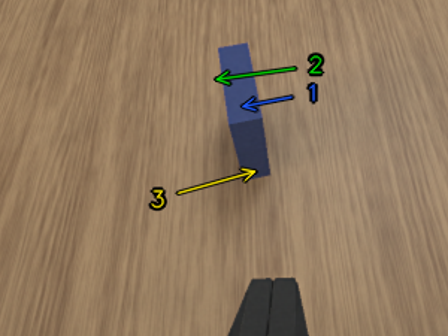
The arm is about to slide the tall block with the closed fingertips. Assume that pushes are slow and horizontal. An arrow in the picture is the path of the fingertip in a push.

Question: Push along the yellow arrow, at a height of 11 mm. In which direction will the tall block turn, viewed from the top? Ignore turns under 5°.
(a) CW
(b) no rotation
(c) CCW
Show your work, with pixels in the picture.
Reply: The push goes from (178, 193) to (254, 171).
In the picture, it goes mostly right.
The center of mass is at (245, 114). Projected to the push's height, it's at (249, 136).
The push's line passes below the center of mass.
Pushing right, below the center of mass, turns it counterclockwise.
Answer: c
